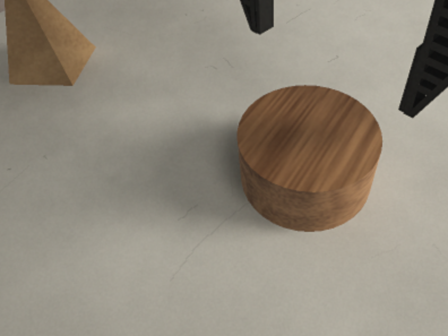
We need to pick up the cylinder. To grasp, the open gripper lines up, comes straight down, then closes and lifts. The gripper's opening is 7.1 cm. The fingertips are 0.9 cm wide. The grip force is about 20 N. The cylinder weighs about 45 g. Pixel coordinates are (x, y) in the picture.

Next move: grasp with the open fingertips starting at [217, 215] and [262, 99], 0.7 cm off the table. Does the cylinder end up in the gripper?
No
